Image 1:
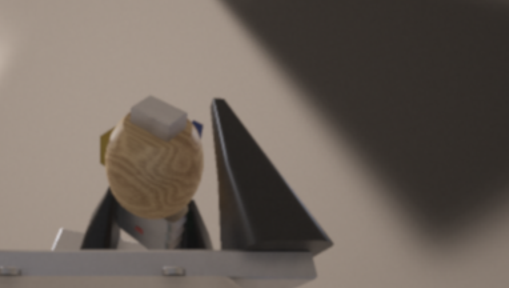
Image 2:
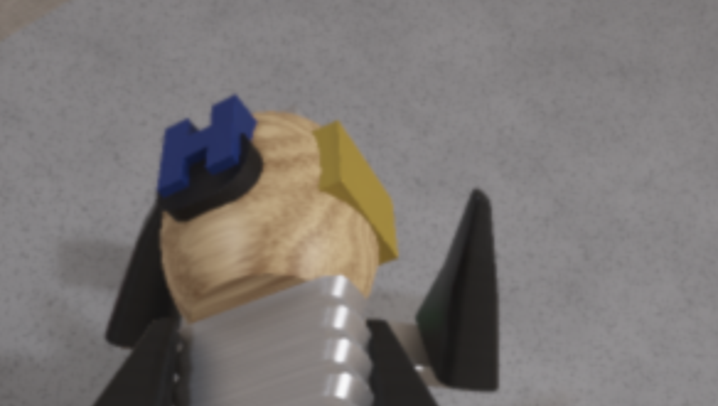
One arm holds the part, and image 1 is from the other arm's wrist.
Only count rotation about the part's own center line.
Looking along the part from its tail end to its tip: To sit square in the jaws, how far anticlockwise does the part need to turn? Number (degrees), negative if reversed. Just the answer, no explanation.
-29
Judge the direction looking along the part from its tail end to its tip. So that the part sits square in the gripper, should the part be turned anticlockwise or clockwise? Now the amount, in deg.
29 degrees clockwise
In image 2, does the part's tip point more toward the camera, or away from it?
away
